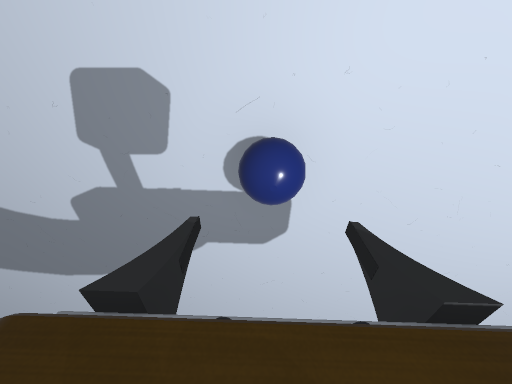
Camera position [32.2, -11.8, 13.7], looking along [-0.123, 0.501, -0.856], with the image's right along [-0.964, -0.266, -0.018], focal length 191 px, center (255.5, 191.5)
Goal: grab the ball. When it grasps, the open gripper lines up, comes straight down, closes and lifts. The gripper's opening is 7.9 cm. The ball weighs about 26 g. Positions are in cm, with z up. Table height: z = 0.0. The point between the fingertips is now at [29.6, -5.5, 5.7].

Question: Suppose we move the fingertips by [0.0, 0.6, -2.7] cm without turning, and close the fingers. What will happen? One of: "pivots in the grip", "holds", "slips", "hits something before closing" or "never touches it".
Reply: slips

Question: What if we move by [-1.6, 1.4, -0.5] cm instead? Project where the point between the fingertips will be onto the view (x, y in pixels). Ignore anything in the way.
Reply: [290, 242]
